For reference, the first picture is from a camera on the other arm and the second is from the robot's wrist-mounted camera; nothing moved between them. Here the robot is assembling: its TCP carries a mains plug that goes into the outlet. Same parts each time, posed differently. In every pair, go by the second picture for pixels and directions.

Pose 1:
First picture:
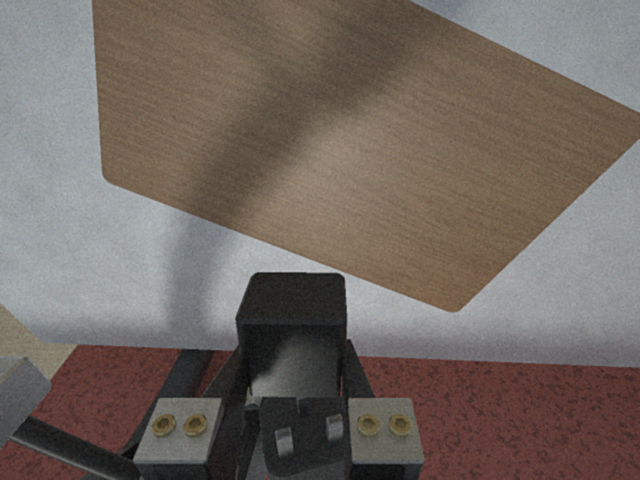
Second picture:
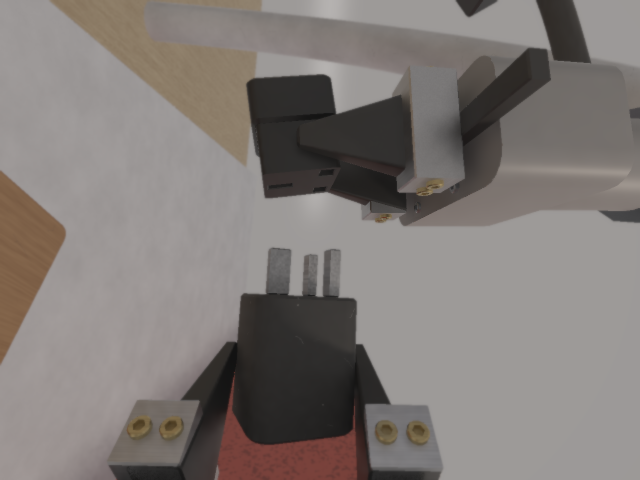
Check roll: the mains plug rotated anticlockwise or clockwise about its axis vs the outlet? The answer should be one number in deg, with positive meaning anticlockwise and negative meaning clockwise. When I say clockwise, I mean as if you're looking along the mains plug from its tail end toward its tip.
-16
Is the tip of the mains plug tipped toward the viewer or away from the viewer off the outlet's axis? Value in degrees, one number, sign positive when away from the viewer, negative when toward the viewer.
+1
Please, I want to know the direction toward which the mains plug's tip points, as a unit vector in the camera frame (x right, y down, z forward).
[0.04, -0.99, 0.15]
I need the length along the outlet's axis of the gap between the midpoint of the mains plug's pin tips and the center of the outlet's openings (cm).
2.56

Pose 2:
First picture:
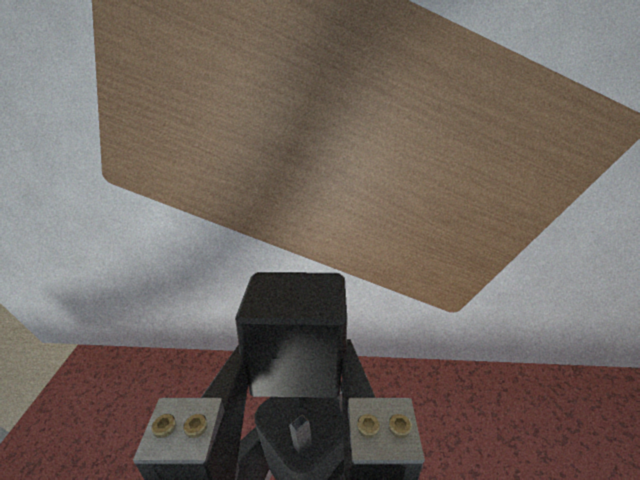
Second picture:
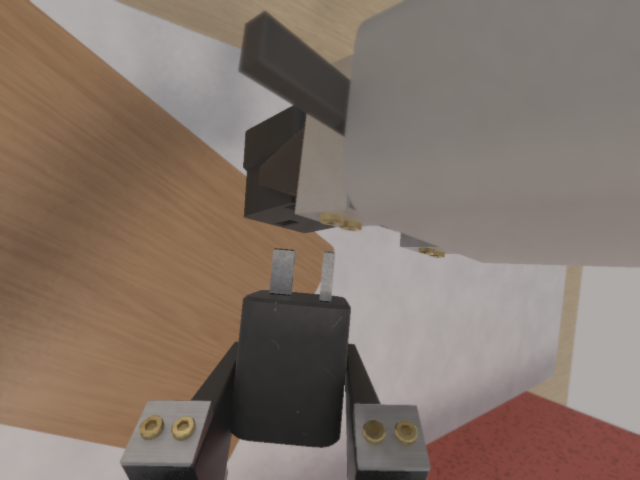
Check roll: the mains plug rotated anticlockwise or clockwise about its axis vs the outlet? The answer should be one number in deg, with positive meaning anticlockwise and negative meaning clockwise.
-42
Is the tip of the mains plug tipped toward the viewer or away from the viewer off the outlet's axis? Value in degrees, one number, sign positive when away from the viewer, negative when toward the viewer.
-8
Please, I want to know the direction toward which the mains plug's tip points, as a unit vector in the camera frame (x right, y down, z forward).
[0.09, -0.99, 0.07]
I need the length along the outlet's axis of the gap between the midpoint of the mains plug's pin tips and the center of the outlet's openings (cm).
1.14
